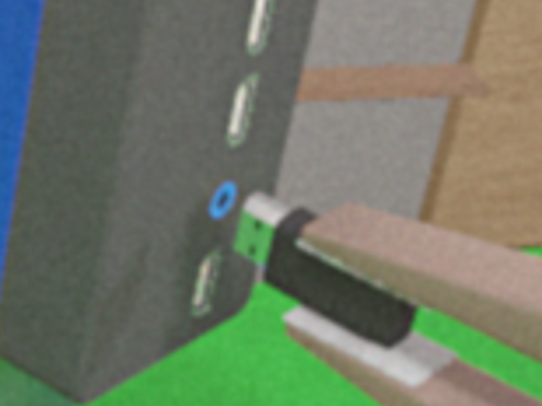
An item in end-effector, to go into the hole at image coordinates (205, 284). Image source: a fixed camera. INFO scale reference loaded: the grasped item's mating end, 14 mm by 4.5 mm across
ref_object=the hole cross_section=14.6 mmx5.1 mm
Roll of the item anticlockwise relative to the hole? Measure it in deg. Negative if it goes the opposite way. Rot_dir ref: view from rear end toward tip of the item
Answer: +2

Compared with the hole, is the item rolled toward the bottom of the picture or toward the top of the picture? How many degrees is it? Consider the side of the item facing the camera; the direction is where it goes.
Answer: Down, 2°

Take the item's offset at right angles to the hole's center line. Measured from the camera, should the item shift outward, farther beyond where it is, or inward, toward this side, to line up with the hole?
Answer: Outward
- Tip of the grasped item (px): (244, 224)
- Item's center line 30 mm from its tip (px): (366, 292)
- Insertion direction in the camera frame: [-0.74, -0.45, 0.50]
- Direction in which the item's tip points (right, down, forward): [-0.75, -0.47, 0.47]
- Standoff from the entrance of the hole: 13.8 mm
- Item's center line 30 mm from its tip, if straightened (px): (366, 288)
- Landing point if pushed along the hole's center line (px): (190, 195)
